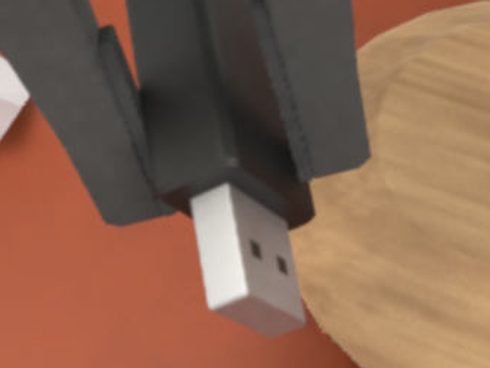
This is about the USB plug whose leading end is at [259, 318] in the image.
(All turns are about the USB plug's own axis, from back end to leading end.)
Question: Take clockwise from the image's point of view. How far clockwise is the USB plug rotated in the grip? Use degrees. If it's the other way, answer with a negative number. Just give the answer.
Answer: -18.7
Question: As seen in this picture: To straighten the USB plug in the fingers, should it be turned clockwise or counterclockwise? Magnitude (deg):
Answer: 18.7 degrees clockwise
